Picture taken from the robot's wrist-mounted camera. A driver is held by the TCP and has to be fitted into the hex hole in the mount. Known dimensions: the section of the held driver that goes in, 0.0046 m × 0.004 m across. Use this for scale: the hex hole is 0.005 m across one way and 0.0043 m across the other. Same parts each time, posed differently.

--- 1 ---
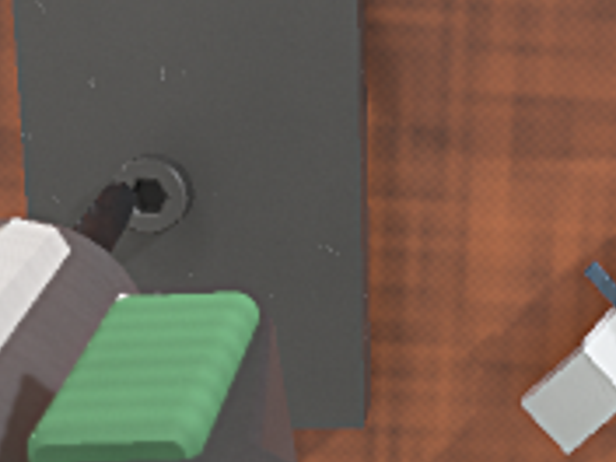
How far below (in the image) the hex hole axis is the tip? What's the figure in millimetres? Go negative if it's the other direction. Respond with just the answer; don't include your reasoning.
-1
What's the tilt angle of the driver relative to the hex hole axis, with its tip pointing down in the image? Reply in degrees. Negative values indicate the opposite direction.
-0.5
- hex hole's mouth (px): (147, 197)

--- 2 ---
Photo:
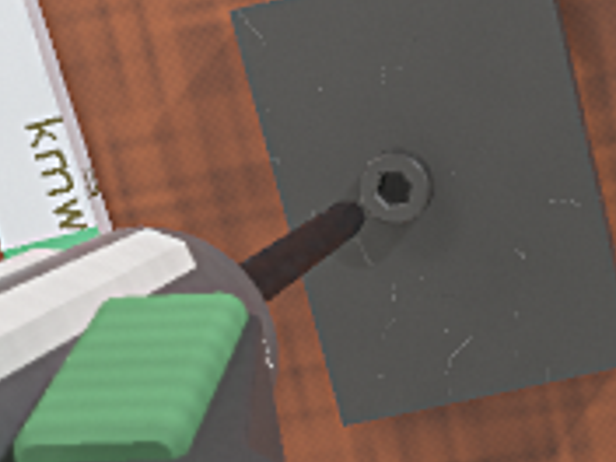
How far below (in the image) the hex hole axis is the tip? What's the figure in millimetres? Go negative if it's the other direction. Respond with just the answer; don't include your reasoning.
0
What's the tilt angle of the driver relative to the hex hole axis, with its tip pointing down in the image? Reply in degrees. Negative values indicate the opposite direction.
0.3
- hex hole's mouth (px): (393, 189)

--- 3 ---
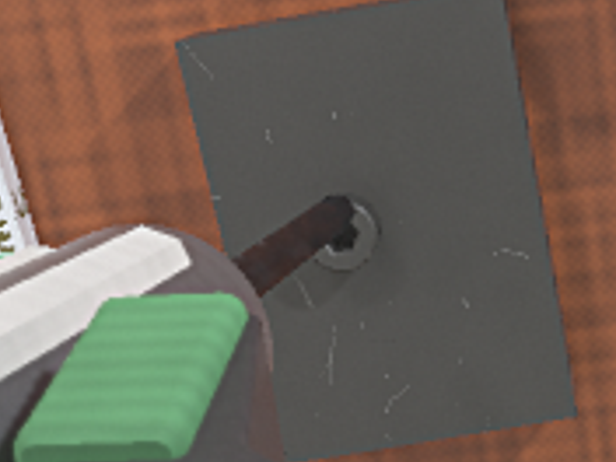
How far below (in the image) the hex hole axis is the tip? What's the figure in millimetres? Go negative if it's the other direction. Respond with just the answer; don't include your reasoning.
-7
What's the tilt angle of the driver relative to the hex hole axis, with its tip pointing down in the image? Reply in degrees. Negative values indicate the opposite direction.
3.5
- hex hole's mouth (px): (339, 236)

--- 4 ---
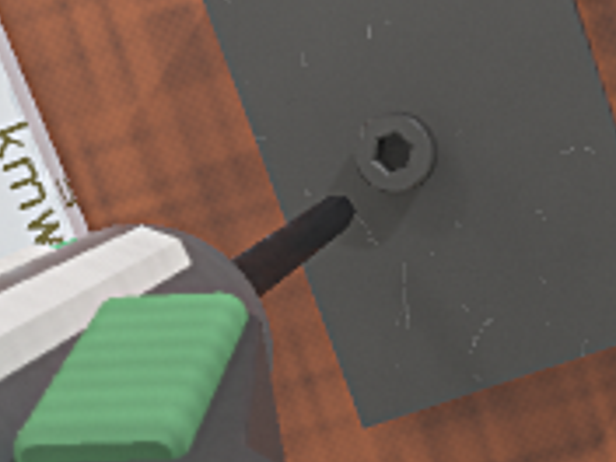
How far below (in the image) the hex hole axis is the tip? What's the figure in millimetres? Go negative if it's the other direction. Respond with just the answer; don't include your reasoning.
7
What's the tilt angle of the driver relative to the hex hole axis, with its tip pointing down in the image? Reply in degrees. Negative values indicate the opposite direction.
-3.1
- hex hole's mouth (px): (392, 153)

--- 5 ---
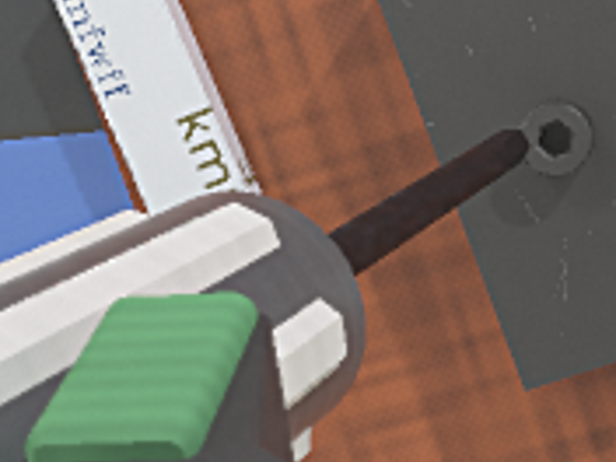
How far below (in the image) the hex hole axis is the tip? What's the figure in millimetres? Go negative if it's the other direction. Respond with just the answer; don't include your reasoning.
-2
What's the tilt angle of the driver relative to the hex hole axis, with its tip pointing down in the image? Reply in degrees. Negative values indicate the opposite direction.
-3.0
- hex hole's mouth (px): (554, 140)

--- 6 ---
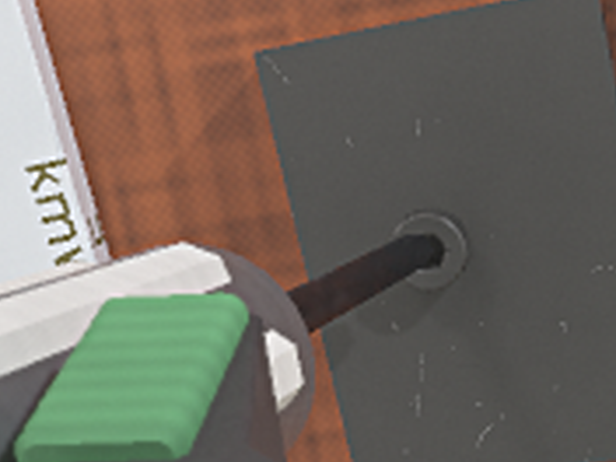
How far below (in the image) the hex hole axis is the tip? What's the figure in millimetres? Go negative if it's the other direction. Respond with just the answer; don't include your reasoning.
-1
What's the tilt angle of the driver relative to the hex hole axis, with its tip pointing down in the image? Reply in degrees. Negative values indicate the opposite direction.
2.3
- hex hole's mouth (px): (427, 253)

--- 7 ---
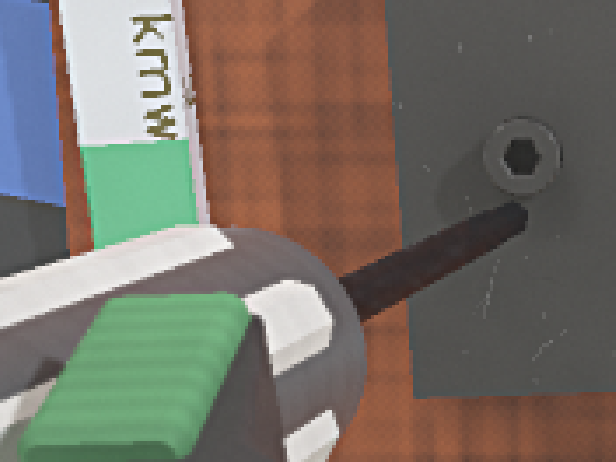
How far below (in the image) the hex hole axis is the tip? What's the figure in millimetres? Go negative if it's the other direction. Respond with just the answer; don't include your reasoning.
6
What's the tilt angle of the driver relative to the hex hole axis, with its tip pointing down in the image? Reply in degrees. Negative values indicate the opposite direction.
0.2
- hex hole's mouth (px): (521, 158)

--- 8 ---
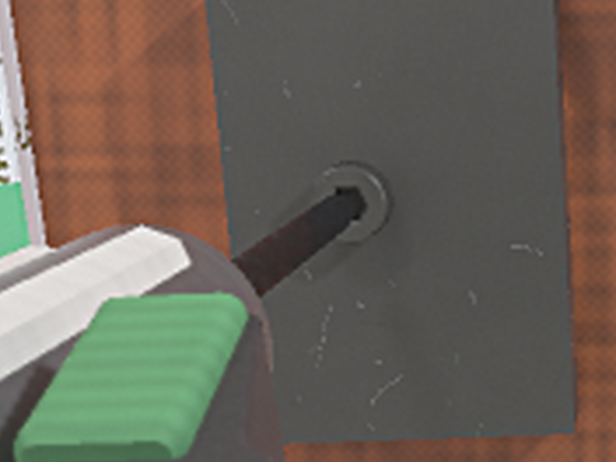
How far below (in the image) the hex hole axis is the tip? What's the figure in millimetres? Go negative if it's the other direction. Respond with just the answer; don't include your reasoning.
0
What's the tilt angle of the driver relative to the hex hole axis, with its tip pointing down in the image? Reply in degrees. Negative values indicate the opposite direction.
0.0
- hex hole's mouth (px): (347, 205)
